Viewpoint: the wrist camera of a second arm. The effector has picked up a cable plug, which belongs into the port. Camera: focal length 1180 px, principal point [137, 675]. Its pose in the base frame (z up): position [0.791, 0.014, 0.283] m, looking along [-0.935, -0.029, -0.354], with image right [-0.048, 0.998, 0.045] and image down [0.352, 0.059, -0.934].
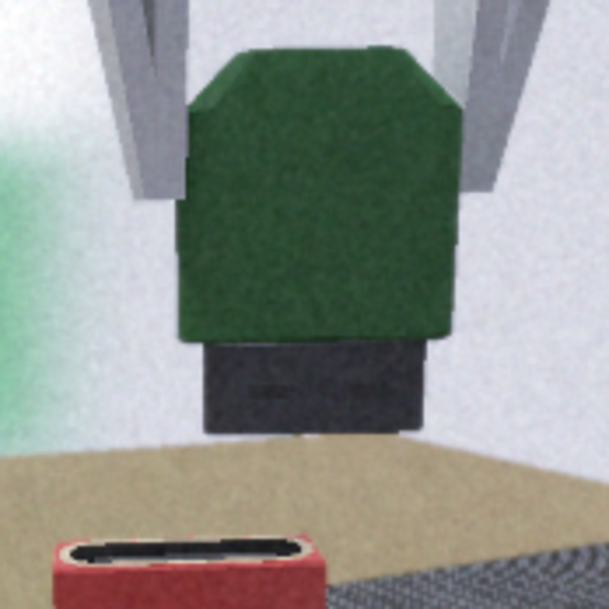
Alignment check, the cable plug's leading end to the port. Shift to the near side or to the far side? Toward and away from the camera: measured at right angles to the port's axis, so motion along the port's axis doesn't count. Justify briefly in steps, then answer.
Tip at [311, 432], port at [186, 550]
Gap along the axis ≈ 10.7 mm
Pushed straight in, it lands at [309, 522]
Its miss has a component of 27.9 px to the far side
Scale that way ≈ 2.22 px/mm
Offset = 27.9 / 2.22 = 12.6 mm
=> near side

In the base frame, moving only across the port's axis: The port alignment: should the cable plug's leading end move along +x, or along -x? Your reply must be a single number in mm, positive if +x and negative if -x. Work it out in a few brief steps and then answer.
Move right ≈ -13.9 mm, along [0.04, 1.00, 0.07]
Move to the far side ≈ -12.6 mm, along [-1.00, 0.04, 0.01]
x: -13.9 × 0.04 + -12.6 × -1.0 = 12.0 mm
=> 12.0

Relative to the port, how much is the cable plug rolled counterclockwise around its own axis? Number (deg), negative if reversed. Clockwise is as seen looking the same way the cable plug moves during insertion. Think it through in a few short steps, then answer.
Across its tip, its midline runs from [202, 434] to [420, 430]
Matched to the port, that would run from [203, 434] to [419, 430]
So it's rolled about 1° clockwise
=> -1

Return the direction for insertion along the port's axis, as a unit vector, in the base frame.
[-0.01, 0.07, -1.00]

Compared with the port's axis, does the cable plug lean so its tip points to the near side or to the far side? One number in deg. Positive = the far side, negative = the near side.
-6

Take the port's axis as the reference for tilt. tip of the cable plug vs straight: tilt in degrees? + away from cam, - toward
-6°

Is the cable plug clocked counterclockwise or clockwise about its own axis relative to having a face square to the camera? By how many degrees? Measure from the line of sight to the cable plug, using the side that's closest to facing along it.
counterclockwise, 8 deg

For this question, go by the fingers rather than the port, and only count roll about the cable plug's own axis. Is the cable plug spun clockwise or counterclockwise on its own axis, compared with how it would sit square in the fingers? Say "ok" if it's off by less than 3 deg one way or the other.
clockwise

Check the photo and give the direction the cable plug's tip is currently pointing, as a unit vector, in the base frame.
[0.09, 0.07, -0.99]

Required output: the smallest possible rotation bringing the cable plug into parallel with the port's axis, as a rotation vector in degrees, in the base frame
[0, 6, 0]

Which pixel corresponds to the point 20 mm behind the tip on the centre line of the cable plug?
[315, 248]

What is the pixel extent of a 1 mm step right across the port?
9.1

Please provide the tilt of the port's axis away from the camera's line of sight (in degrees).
75 deg

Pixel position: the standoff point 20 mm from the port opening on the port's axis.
[184, 363]

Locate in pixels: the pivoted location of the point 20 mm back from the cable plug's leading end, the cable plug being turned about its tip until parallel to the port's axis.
[317, 248]
